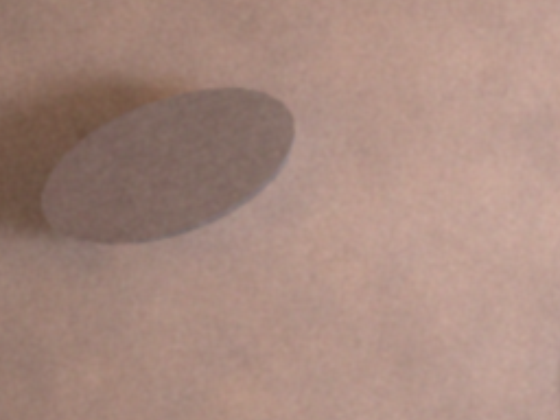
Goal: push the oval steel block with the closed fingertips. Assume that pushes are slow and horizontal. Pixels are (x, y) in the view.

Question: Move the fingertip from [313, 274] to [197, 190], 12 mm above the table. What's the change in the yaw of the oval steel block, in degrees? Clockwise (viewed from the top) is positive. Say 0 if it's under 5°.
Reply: 0
